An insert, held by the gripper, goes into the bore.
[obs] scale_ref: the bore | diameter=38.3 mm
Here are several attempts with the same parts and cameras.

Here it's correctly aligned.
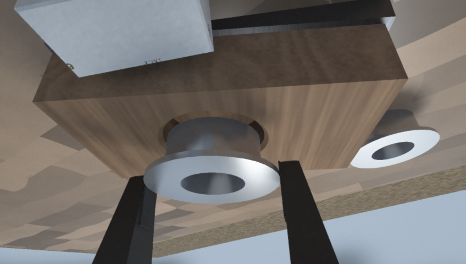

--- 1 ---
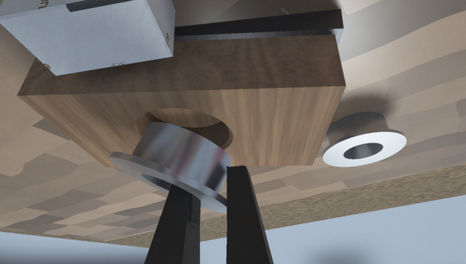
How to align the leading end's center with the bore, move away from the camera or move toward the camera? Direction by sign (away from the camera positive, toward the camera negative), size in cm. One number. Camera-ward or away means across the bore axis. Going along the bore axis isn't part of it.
0.75

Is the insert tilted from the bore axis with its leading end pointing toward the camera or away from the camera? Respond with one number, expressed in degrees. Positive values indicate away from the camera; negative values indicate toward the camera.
-10

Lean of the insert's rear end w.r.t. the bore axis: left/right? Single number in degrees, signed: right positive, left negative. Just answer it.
-18
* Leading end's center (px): x=190, y=146
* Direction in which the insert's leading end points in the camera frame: [0.36, -0.85, 0.37]

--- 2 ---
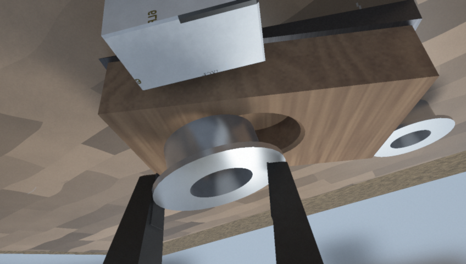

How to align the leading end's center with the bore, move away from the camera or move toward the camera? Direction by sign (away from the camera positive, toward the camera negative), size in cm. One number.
0.84

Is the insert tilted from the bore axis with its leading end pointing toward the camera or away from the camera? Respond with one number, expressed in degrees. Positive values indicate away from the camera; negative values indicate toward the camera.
2

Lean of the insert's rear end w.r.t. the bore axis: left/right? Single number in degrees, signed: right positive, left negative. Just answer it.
13
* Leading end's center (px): x=210, y=142
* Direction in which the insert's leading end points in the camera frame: [-0.28, -0.82, 0.50]

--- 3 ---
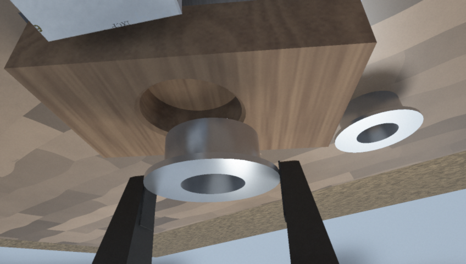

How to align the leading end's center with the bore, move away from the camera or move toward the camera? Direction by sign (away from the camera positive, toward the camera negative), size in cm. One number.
-0.35

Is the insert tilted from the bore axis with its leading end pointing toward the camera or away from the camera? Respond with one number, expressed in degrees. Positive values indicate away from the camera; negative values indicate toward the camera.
-2

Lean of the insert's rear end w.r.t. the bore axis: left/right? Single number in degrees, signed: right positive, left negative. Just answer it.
2
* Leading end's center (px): x=212, y=141
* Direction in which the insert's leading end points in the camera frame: [-0.05, -0.88, 0.47]

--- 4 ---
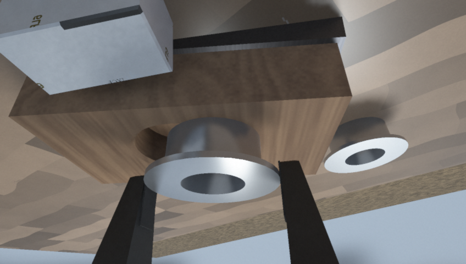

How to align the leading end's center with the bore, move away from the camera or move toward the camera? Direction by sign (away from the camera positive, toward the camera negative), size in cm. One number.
0.96

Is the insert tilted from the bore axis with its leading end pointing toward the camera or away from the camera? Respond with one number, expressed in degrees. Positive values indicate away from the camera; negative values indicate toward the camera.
-1

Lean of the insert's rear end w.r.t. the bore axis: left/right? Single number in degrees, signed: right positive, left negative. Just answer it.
0
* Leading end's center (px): x=214, y=141
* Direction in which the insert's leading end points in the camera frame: [-0.01, -0.87, 0.49]

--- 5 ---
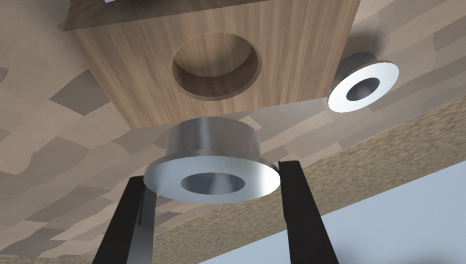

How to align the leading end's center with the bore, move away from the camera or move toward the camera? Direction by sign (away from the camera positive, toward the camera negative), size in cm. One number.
-0.10

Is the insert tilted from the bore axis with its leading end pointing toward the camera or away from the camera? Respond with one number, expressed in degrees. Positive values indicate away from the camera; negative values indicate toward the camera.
-2

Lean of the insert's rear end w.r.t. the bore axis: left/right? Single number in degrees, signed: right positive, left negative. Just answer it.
-8
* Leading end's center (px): x=213, y=141
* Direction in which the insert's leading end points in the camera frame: [-0.02, -0.86, 0.50]

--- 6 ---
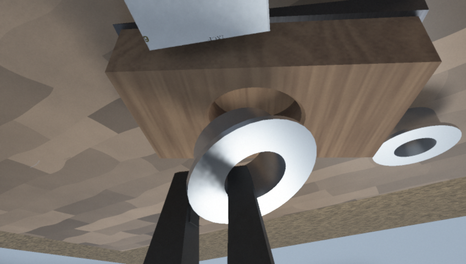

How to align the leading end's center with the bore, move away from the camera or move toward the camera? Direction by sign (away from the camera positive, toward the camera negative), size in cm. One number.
0.27

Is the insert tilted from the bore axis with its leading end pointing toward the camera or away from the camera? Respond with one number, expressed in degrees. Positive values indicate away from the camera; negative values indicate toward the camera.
19

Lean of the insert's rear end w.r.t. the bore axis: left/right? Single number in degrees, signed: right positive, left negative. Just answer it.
23
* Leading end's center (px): x=237, y=146
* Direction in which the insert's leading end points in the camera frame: [-0.35, -0.58, 0.74]
